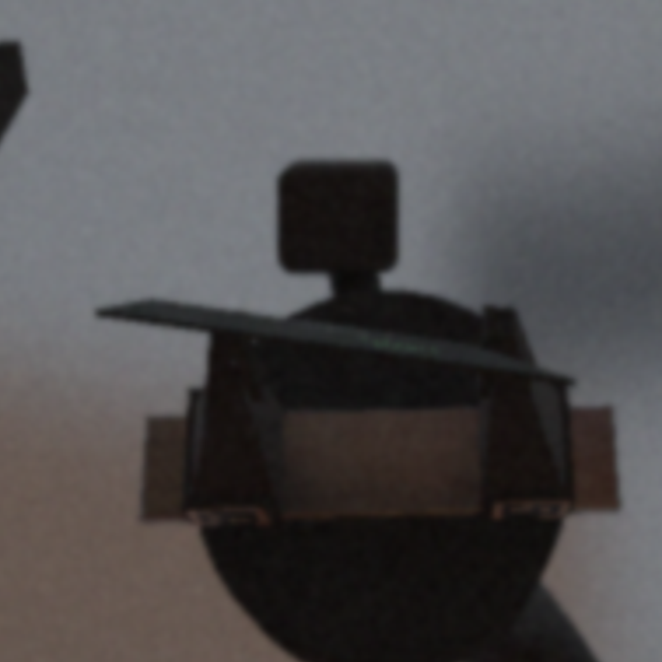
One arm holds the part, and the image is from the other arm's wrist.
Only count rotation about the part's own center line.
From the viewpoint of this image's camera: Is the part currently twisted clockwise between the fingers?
Yes
